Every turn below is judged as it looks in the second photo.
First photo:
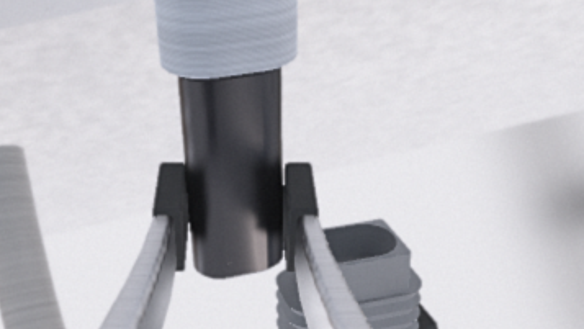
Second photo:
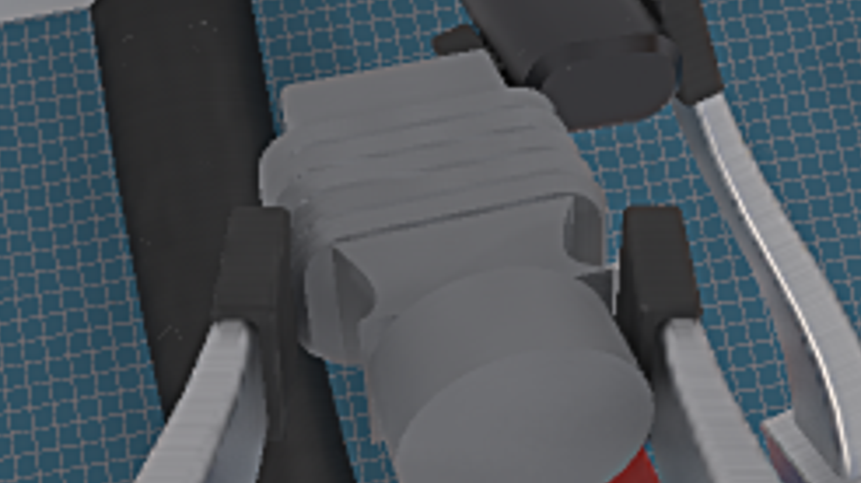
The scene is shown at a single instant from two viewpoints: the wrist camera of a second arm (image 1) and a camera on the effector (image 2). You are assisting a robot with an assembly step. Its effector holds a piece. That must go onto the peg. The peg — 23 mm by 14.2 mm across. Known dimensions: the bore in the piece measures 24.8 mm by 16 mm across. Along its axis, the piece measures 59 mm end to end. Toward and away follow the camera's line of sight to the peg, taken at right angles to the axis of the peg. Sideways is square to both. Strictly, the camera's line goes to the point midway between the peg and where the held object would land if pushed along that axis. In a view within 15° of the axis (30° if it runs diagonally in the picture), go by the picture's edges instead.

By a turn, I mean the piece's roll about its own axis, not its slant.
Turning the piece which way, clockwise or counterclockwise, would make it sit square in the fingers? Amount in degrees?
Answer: 3° clockwise
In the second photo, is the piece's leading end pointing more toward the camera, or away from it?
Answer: Away
